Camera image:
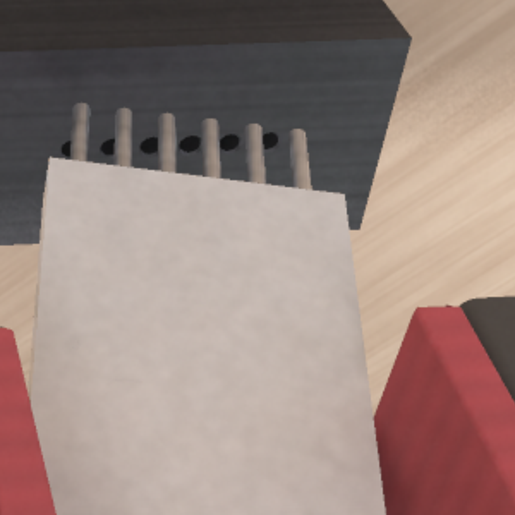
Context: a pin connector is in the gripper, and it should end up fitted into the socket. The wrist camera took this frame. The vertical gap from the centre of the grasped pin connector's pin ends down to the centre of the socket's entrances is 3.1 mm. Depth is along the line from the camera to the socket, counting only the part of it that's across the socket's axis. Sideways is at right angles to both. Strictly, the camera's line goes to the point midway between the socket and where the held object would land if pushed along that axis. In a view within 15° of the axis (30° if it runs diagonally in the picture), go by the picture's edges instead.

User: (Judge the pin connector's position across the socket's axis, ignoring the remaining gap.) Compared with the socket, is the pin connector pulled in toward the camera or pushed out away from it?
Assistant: Pulled in
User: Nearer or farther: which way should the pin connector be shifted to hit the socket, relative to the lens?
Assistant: Farther
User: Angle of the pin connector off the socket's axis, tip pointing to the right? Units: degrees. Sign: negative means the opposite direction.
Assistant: +16.6
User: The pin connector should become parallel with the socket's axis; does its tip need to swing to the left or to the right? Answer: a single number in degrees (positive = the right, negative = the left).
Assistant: -16.6
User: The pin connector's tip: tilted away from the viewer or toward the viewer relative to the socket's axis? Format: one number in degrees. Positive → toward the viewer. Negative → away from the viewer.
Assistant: +1.5
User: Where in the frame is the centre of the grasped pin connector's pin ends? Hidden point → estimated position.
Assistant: (188, 121)
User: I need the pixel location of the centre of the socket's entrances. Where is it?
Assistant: (171, 146)
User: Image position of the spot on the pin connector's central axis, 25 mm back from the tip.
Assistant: (196, 493)
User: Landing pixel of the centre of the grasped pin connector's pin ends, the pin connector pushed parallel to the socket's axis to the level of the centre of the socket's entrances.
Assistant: (174, 92)
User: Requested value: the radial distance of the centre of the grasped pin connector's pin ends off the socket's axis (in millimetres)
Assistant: 4.2 mm
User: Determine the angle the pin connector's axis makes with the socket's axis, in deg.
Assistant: 16.7°
